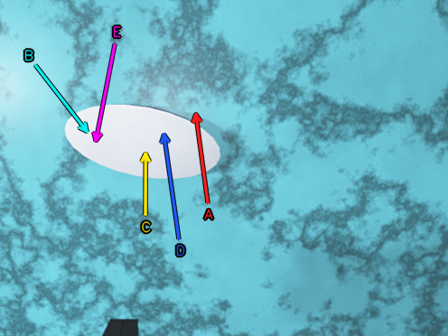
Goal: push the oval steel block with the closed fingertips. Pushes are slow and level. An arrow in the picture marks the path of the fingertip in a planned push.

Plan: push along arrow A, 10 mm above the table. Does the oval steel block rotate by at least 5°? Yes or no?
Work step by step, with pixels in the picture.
The push goes from (207, 202) to (195, 114).
In the picture, it goes mostly up.
The center of mass is at (144, 140).
The push's line passes right of the center of mass.
Pushing up, right of the center of mass, turns it counterclockwise.
Answer: Yes
